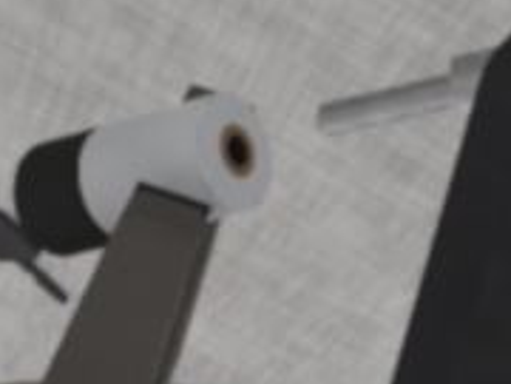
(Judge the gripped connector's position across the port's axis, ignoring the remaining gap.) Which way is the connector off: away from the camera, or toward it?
toward

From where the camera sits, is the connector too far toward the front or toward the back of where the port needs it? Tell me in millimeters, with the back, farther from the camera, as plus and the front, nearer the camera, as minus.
-17 mm

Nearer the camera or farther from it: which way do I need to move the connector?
Farther from it.

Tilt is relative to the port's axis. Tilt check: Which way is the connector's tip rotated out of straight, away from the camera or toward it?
The tip is rotated 5.4° toward the camera.

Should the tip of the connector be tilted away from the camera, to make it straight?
Yes
